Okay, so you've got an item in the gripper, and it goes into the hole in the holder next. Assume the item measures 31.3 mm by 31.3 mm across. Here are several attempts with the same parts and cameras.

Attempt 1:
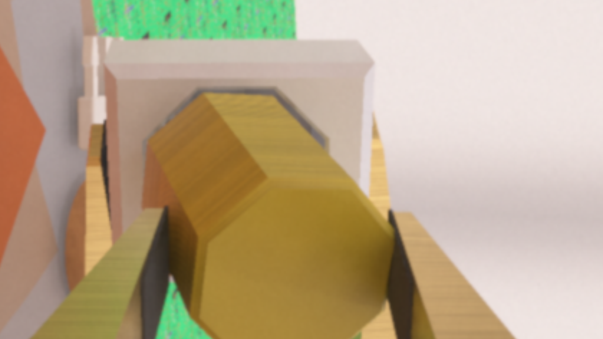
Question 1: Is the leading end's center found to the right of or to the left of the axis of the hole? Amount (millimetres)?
1.8 mm left

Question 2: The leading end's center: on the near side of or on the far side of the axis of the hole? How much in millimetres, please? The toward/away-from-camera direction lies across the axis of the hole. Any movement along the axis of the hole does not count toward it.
2.2 mm to the near side
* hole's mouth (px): x=236, y=176
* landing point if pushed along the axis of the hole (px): x=225, y=167
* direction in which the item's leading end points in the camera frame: [-0.31, -0.37, 0.88]

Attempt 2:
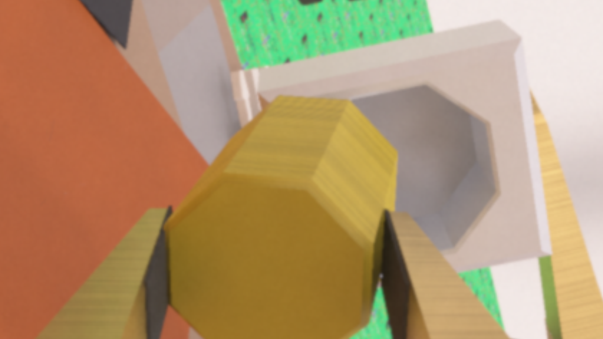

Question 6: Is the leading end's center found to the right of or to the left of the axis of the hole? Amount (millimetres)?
16.8 mm left

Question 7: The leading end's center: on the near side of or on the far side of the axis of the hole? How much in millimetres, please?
5.3 mm to the near side
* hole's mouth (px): x=404, y=177
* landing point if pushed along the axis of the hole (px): x=312, y=170
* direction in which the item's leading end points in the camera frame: [0.18, -0.35, 0.92]

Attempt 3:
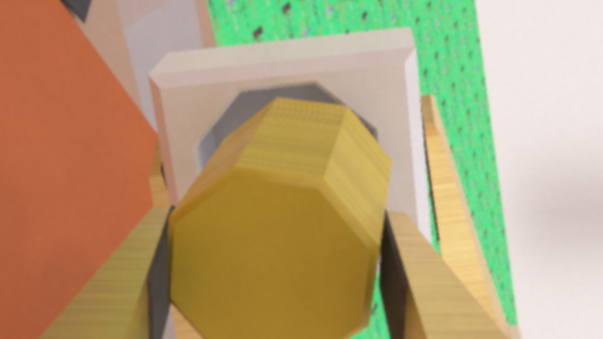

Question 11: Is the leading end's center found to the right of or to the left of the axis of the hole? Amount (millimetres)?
3.3 mm right
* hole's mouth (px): x=288, y=174
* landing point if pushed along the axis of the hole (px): x=305, y=175
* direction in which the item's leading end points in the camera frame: [0.13, -0.32, 0.94]

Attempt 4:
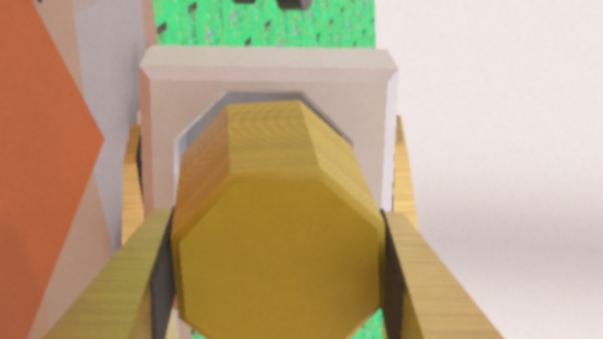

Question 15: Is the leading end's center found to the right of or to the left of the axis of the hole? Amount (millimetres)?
0.9 mm right

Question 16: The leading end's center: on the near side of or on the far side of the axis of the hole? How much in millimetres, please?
2.1 mm to the near side
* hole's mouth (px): x=263, y=176
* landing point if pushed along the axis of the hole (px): x=267, y=166
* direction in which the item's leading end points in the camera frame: [-0.07, -0.32, 0.95]

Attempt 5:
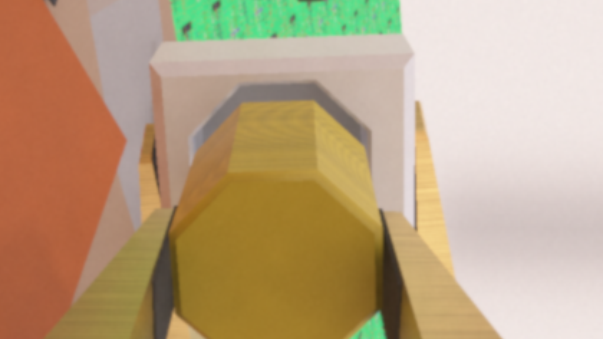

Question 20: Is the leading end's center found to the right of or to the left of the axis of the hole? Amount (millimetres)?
0.0 mm

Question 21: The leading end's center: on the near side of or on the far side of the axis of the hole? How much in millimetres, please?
0.2 mm to the far side
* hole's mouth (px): x=281, y=170
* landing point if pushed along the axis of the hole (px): x=281, y=171
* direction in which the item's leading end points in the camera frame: [0.00, -0.32, 0.95]

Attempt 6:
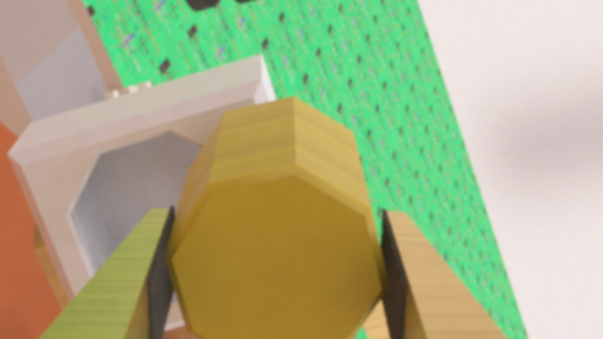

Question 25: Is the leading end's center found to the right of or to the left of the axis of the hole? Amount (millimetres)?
20.7 mm right

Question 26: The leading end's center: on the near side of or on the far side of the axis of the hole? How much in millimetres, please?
11.8 mm to the near side
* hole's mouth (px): x=164, y=224
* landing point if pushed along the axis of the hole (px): x=278, y=177
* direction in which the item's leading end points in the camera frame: [-0.01, -0.32, 0.95]

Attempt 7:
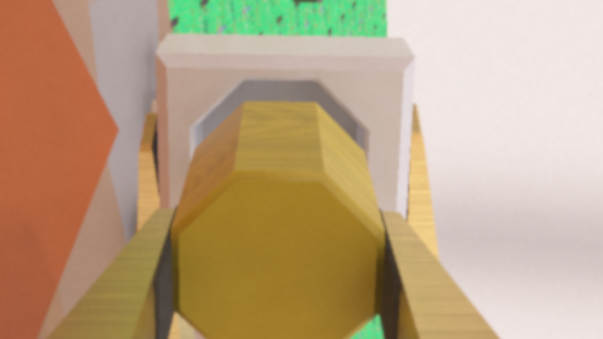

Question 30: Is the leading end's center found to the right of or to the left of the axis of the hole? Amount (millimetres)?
0.0 mm

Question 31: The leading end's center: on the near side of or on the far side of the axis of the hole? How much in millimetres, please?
0.0 mm
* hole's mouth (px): x=279, y=164
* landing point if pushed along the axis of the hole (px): x=279, y=164
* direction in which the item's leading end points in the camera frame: [-0.01, -0.32, 0.95]

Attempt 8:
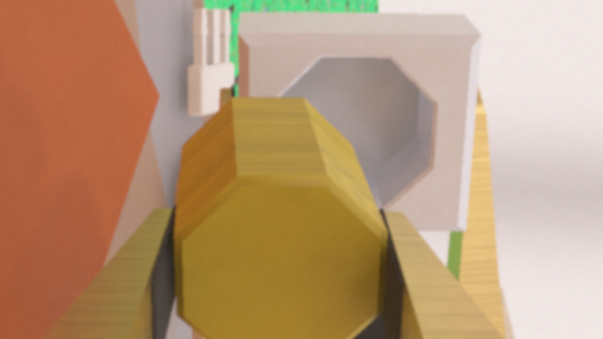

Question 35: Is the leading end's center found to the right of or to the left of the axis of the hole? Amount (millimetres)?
18.0 mm left

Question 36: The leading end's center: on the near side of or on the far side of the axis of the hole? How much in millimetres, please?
2.8 mm to the near side
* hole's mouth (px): x=352, y=136
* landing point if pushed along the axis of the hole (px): x=266, y=134
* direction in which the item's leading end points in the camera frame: [-0.08, -0.35, 0.93]
